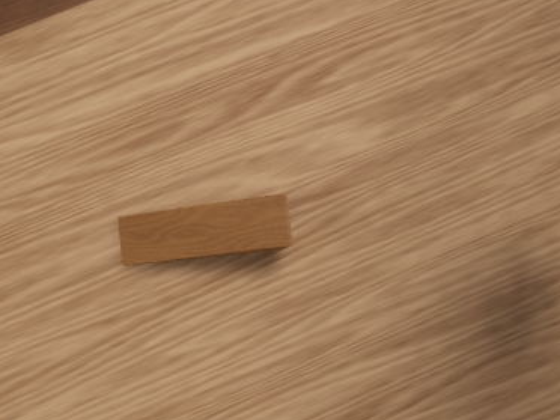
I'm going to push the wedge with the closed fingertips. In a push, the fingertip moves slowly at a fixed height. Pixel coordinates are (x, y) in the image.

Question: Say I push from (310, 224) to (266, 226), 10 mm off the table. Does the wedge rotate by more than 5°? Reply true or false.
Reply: false
